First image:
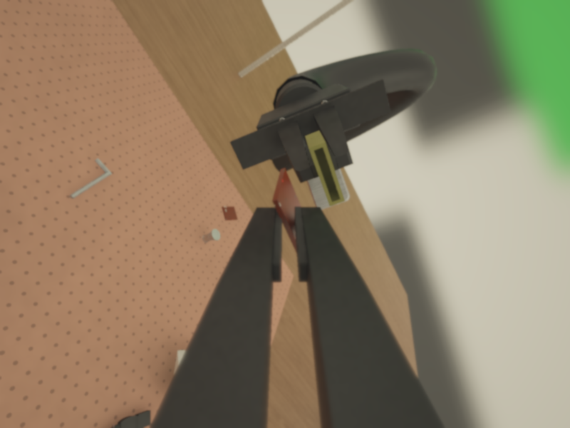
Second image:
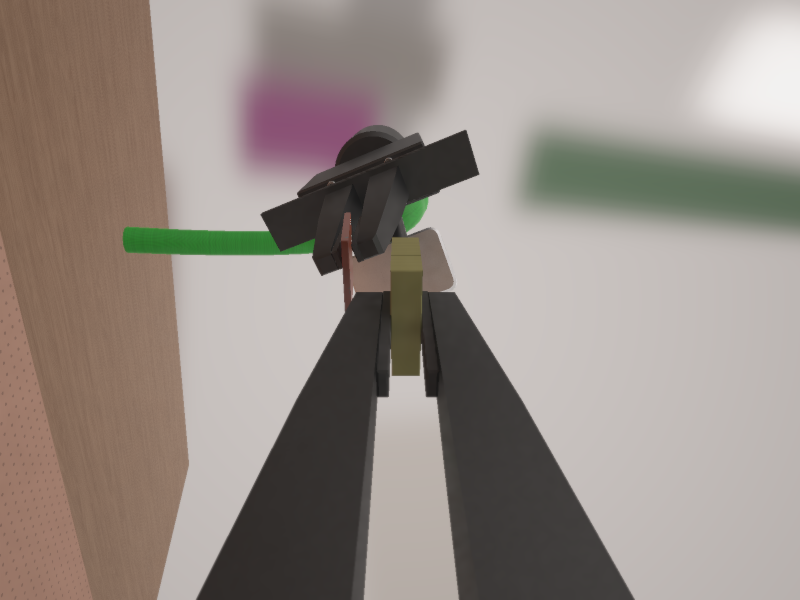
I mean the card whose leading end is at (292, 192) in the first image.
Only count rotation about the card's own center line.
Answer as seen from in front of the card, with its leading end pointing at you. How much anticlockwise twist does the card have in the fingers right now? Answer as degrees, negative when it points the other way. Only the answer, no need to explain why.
-21.8
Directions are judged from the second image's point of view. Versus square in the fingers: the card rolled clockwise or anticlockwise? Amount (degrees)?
Clockwise, 21.8°
